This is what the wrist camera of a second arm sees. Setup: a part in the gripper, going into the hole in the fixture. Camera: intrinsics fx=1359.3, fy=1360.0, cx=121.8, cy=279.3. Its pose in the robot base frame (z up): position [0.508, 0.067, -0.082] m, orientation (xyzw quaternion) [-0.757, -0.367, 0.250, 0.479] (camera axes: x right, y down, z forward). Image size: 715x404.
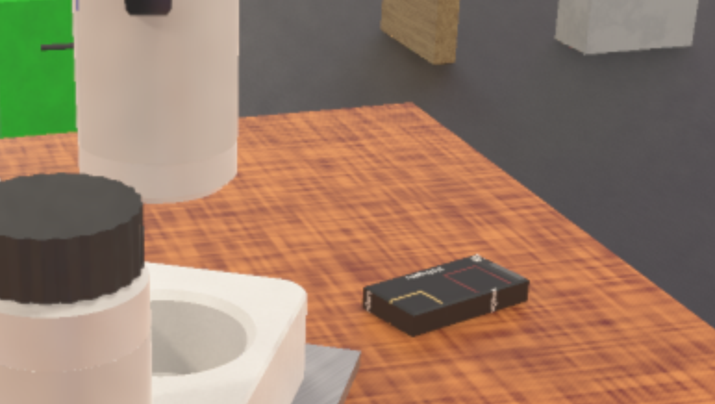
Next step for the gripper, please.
It's lined up and straight, so guide it straight in.

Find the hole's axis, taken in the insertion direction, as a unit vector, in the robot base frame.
[0.00, 0.00, -1.00]

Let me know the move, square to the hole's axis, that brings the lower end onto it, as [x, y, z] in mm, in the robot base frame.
[-0.2, -0.1, 0.0]

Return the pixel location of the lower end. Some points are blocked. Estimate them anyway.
(158, 178)

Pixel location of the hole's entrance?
(159, 330)

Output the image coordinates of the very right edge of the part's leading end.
(227, 177)

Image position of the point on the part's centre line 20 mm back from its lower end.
(156, 89)

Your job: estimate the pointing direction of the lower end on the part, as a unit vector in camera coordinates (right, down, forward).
[0.02, 0.91, 0.41]

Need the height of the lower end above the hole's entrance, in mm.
36.9 mm

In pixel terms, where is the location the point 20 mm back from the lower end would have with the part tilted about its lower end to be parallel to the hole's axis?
(156, 89)

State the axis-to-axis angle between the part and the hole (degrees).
0°
